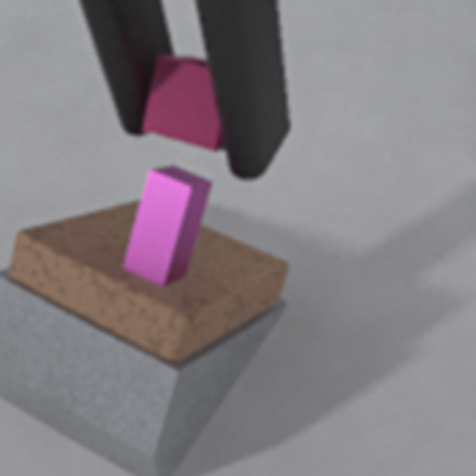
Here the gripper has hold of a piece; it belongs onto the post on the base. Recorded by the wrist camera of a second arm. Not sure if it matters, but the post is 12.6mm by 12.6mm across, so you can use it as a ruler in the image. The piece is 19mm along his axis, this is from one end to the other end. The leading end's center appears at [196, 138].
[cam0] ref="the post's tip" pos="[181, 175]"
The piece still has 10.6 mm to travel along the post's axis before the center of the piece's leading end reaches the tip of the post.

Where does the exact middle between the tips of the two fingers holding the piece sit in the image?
[204, 126]
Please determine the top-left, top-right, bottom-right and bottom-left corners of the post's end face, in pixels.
[149, 169], [173, 164], [213, 181], [191, 187]
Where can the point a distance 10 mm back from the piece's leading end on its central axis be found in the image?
[204, 100]
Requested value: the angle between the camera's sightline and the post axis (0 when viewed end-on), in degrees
75
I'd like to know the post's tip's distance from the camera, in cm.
24.1 cm
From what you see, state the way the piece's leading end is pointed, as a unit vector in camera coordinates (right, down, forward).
[-0.21, 0.97, 0.14]
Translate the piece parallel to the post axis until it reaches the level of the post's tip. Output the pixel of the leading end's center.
[185, 176]
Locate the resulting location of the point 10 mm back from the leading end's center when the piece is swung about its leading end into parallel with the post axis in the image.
[207, 101]
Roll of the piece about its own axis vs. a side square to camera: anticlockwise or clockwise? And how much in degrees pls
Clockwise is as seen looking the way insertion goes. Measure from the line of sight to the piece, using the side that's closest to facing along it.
24 deg clockwise
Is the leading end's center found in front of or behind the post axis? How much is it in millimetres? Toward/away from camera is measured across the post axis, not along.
Can't tell exactly from this view: probably between 3.0 mm in front and 9.0 mm behind. I'd look again from closer, or from another side.
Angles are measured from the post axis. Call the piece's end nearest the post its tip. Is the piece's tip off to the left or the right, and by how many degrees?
The right, 5°
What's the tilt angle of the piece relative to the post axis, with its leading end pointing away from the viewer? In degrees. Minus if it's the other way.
-2
